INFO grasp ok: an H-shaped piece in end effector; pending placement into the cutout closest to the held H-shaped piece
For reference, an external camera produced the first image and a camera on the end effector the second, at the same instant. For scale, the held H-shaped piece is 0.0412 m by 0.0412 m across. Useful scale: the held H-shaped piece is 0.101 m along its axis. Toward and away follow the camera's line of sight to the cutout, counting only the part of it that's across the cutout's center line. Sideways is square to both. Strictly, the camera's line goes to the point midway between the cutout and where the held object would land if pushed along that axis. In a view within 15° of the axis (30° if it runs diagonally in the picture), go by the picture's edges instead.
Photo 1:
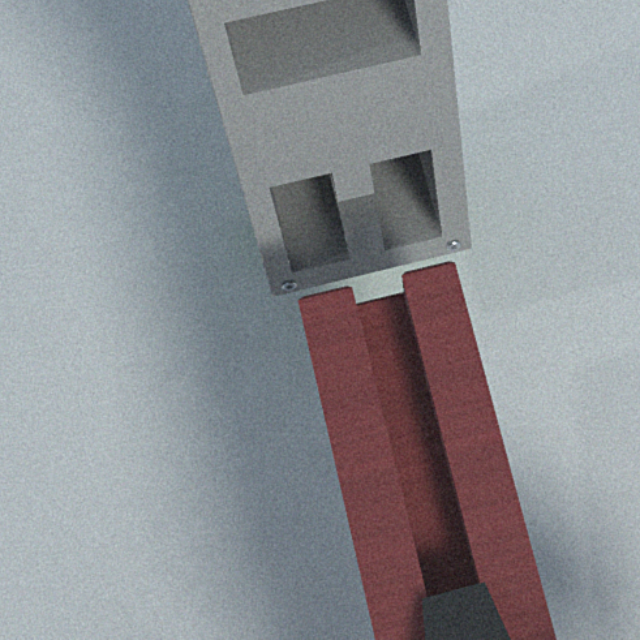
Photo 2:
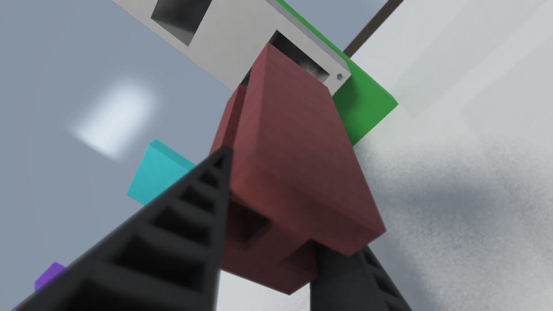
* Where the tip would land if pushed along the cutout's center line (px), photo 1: [357, 214]
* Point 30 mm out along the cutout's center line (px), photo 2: [277, 93]
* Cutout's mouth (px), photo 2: [283, 80]
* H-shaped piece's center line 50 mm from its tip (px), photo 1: [424, 483]
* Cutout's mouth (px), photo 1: [359, 213]
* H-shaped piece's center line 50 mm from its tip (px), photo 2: [276, 141]
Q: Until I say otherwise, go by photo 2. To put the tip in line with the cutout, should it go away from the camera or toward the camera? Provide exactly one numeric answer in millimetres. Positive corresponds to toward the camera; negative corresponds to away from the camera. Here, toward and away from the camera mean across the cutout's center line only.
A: 1
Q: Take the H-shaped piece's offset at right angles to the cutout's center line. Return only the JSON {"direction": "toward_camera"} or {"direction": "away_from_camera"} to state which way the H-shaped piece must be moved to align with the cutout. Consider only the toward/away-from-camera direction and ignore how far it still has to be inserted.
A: {"direction": "toward_camera"}
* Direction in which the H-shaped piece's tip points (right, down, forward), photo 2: [0.00, -0.59, 0.81]
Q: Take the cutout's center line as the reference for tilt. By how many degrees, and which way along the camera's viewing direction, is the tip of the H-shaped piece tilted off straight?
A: 2° toward the camera
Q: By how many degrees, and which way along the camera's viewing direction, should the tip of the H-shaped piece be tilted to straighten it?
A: 2° away from the camera
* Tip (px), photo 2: [276, 94]
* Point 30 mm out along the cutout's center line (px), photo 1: [382, 304]
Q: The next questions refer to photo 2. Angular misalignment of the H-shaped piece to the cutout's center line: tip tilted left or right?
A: Left
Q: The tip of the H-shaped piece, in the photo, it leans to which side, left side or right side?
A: left
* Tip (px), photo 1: [380, 304]
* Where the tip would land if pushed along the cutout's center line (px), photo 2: [282, 81]
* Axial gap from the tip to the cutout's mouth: 30 mm
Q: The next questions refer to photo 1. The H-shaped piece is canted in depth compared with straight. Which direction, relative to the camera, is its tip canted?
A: Toward the camera
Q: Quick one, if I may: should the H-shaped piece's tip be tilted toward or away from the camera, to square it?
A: Away
